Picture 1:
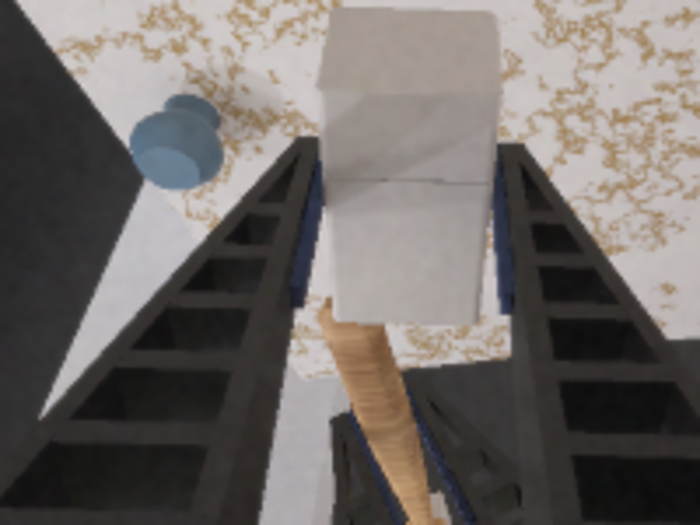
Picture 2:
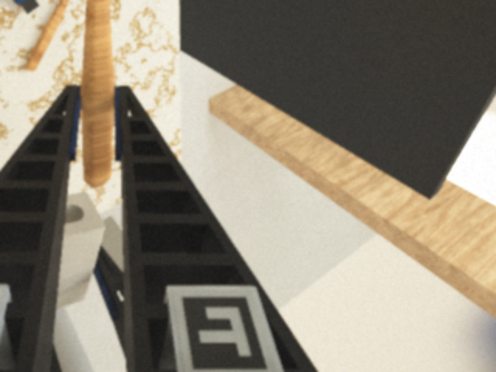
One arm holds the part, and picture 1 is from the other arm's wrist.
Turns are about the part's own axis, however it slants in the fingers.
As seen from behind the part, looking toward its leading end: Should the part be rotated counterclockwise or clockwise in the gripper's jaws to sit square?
Clockwise
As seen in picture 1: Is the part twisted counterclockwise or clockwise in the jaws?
Clockwise
